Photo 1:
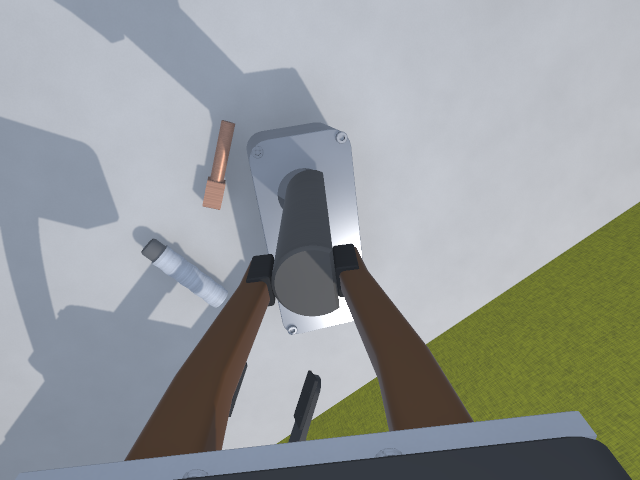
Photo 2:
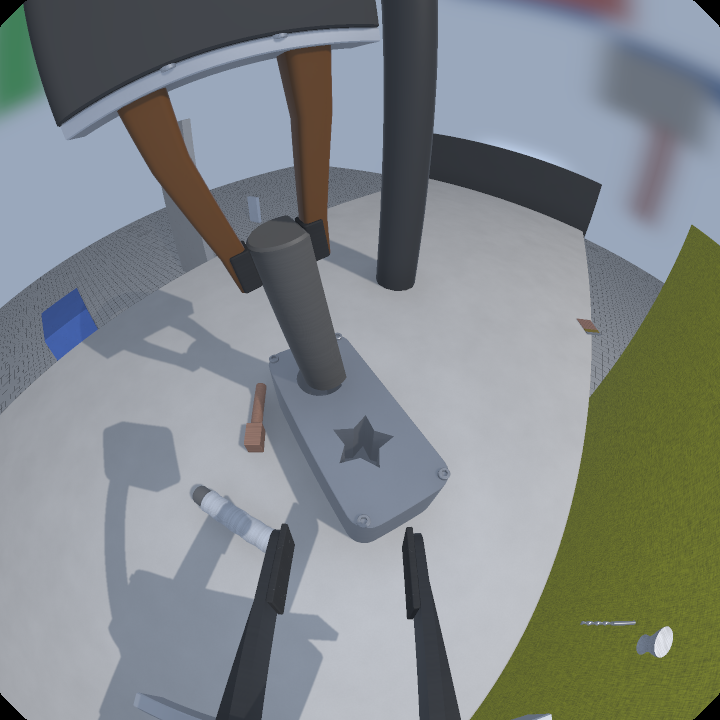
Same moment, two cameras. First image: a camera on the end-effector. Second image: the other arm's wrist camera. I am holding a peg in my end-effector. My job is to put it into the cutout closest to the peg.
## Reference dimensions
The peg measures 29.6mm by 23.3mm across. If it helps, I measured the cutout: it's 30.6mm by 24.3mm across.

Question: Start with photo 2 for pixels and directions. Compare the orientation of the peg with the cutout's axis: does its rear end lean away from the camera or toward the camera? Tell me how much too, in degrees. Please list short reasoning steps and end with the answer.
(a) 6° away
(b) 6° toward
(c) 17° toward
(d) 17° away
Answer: Tip at (326, 371)
50 mm back along its center line: (306, 314)
If it were straight, that would be at (322, 306)
The difference has a component of 5.9 px toward the camera
At about 1.14 px/mm, that's 5.9 / 1.14 = 5.2 mm
Its rear end leans asin(5.2 / 50) = 6° that way, so its tip points away from the camera
Answer: b
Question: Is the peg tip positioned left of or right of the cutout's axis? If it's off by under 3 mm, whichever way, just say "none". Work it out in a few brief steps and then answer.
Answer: Tip at (326, 371), cutout at (320, 376)
Gap along the axis ≈ 3.1 mm
Pushed straight in, it lands at (326, 374)
Its miss has a component of 6.1 px right
Scale that way ≈ 1.57 px/mm
Offset = 6.1 / 1.57 = 3.9 mm
Answer: Right
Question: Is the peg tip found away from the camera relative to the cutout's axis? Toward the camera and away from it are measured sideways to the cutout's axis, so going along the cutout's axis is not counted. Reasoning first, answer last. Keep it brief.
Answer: Photo 2: tip at (326, 371), cutout at (320, 376)
Photo 1: tip at (311, 193), cutout at (303, 193)
Let g be the gap along the axis, d the offset away from photo 2's camera, and s the offset to the right in photo 2
s ≈ 3.9 mm
In photo 2 it looks 3.2 mm out along the axis: 0.66 g + 0.75 d - 0.01 s = 3.2
In photo 1 it looks 2.5 mm out along the axis: 0.31 g - 0.67 d + 0.68 s = 2.5
Solving: g = 3.0 mm, d = 1.6 mm
Answer: Yes
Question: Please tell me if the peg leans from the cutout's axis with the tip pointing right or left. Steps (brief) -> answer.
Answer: Tip at (326, 371)
50 mm back along its center line: (306, 314)
If it were straight, that would be at (322, 306)
The difference has a component of 15.9 px left
At about 1.94 px/mm, that's 15.9 / 1.94 = 8.2 mm
Its rear end leans asin(8.2 / 50) = 9° that way, so its tip points right
Answer: Right
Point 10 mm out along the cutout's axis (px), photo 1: (306, 198)
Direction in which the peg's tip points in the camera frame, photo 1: [-0.03, -0.43, 0.90]
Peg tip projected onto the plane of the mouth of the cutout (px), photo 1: (310, 192)
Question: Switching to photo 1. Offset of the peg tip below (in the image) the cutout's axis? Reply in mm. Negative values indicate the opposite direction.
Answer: -0.6
